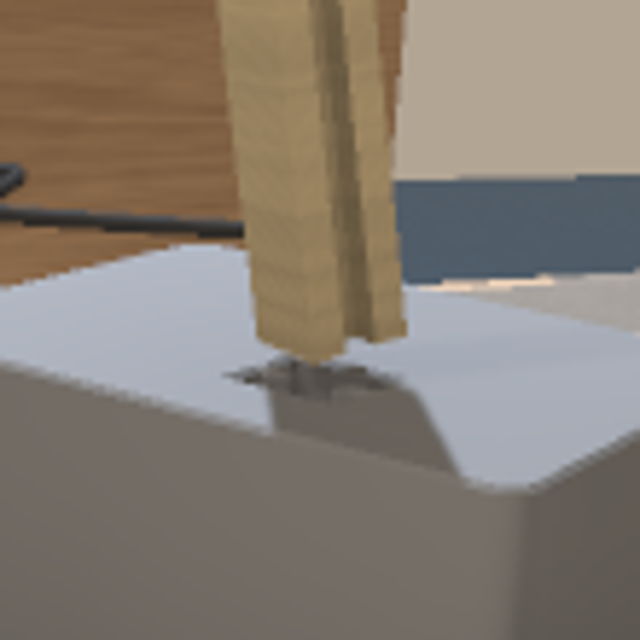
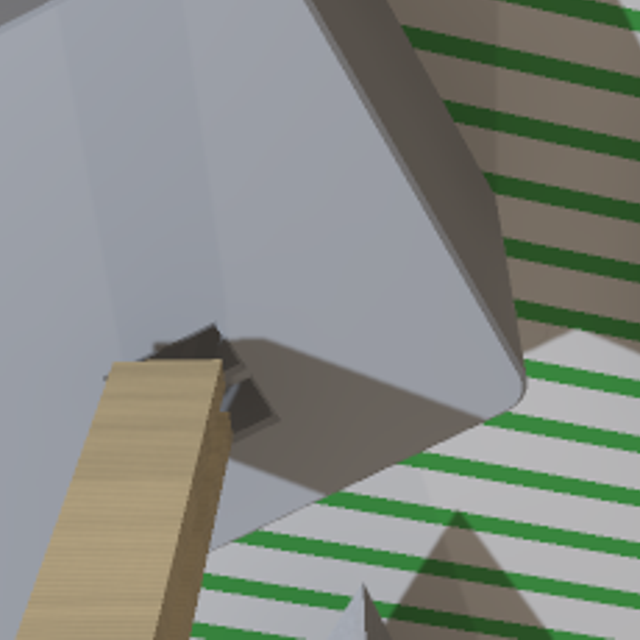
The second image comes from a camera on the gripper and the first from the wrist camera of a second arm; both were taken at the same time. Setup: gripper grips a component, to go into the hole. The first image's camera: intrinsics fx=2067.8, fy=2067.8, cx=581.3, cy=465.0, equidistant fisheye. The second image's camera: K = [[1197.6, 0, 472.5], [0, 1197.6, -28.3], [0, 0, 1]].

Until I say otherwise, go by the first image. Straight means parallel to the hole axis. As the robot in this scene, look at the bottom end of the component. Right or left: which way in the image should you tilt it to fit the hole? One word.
left

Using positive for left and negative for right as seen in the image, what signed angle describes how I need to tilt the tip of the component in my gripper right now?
11°

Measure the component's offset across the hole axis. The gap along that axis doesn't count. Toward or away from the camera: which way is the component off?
Away from the camera

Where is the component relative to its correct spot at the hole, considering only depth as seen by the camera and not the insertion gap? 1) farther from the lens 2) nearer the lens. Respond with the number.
1

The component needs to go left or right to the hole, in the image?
Left

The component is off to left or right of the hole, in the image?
Right

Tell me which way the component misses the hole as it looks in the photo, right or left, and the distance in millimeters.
Right, 1.4 millimeters

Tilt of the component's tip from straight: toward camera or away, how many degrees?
Away, 4°
